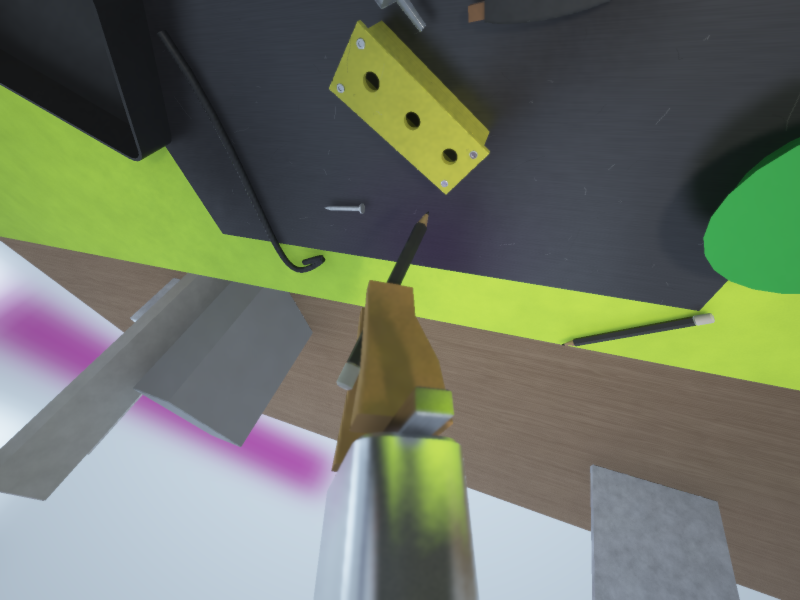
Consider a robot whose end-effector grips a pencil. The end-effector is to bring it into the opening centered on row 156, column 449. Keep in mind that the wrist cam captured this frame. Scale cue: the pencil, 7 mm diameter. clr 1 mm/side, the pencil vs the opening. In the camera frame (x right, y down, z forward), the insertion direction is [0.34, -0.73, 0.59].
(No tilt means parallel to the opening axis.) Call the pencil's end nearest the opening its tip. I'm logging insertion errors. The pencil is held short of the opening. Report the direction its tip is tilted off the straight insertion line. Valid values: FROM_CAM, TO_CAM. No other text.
TO_CAM
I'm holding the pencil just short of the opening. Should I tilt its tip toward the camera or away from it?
Away from the camera.
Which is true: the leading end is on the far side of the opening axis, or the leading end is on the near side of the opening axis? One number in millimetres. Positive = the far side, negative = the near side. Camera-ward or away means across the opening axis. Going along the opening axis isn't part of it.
19.4
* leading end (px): [428, 211]
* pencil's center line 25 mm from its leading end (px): [411, 245]
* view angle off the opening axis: 28.6 deg
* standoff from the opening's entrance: 24.8 mm
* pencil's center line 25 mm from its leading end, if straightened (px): [414, 240]
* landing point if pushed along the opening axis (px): [440, 187]
